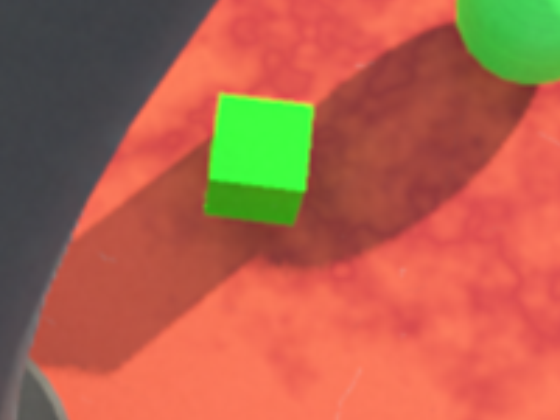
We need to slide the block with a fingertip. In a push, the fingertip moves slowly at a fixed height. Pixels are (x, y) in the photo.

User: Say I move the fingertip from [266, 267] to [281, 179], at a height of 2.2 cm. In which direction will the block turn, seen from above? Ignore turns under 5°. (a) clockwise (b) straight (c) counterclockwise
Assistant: c
